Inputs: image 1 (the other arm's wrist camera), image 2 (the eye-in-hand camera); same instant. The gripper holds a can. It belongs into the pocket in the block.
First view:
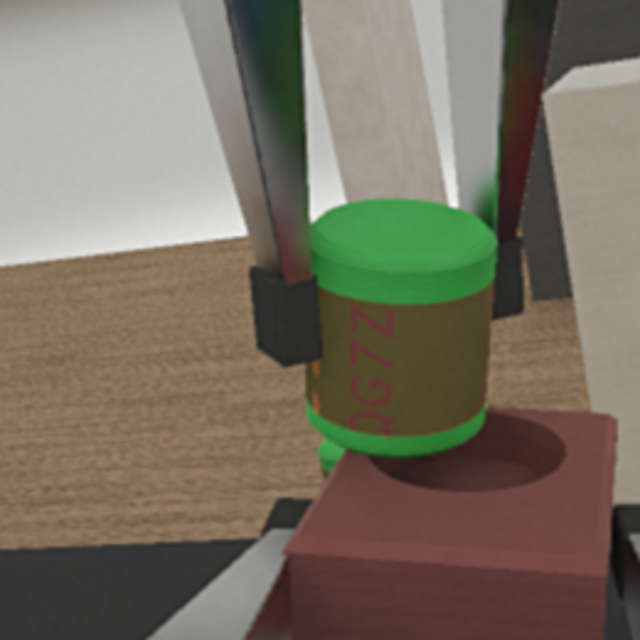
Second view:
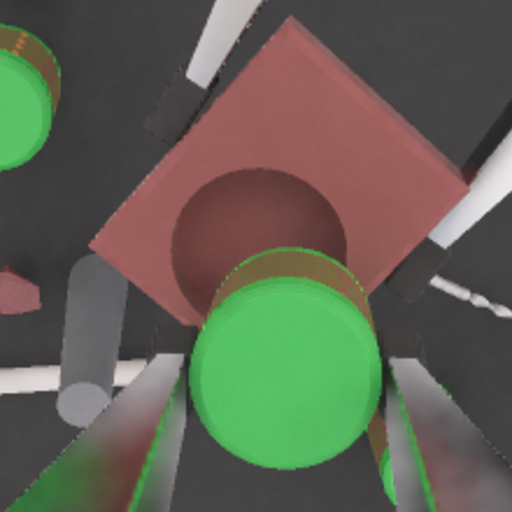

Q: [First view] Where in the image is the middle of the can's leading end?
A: (395, 419)
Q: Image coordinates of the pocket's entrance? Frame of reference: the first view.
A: (467, 448)
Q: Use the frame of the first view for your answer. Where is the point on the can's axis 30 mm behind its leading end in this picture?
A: (400, 261)
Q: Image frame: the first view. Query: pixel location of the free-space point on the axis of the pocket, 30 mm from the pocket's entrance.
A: (467, 280)
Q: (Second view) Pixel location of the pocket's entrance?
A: (259, 254)
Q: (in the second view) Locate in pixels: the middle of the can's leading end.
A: (291, 324)
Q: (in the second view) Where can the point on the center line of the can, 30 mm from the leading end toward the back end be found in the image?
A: (286, 370)
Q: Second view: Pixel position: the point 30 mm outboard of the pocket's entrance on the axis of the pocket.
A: (246, 308)
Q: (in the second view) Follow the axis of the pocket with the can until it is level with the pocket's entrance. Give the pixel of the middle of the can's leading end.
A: (291, 321)
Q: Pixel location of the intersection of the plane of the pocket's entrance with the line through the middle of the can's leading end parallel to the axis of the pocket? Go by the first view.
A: (396, 429)
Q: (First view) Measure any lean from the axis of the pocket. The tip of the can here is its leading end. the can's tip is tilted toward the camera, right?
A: no
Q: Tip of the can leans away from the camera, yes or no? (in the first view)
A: Yes
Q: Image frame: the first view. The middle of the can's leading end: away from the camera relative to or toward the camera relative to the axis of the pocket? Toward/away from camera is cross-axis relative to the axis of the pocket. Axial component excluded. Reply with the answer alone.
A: away
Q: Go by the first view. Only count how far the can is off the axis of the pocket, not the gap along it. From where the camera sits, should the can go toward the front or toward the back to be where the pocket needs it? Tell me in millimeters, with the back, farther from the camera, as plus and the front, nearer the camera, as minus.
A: -8.5 mm
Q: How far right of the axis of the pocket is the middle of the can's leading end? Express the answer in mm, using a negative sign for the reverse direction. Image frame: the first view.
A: -12.5
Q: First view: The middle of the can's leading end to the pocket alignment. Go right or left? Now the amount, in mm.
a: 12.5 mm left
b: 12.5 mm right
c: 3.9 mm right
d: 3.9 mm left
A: b
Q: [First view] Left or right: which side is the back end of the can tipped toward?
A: Right
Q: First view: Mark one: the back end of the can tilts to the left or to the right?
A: right
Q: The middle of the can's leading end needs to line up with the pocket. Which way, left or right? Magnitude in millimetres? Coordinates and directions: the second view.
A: left, 8.4 mm
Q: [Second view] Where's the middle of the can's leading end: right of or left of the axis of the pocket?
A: right
